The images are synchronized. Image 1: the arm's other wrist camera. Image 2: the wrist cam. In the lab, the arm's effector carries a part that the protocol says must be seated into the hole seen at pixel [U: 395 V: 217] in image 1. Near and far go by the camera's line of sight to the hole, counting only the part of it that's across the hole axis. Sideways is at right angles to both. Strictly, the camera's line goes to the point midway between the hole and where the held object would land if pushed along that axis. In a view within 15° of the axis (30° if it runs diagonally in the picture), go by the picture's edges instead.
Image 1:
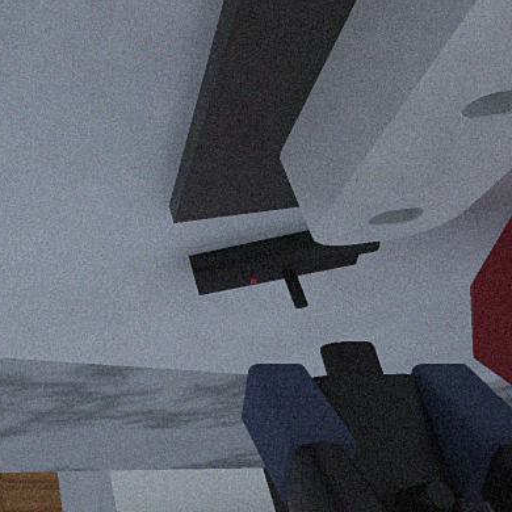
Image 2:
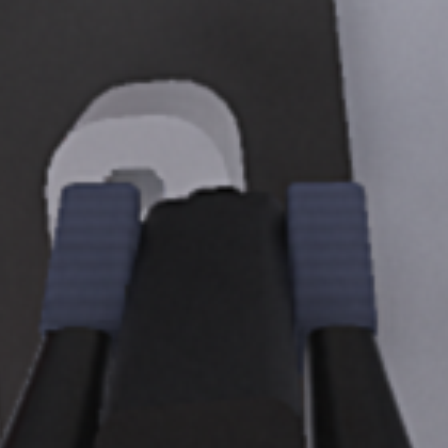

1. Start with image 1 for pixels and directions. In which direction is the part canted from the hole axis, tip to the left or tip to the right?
right
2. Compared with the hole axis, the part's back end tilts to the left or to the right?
left
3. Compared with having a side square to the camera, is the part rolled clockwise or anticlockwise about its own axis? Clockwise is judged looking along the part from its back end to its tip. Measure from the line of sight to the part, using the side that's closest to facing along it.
clockwise
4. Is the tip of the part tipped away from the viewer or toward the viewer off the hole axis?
away
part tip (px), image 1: [346, 345]
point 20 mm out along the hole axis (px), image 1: [454, 334]
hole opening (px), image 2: [132, 190]
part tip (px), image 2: [215, 206]
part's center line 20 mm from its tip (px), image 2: [210, 289]
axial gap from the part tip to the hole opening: 19 mm
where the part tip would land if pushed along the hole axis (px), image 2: [231, 150]
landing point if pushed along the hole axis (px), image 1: [302, 239]
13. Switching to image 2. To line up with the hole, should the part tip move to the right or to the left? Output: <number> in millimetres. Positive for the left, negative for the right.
11
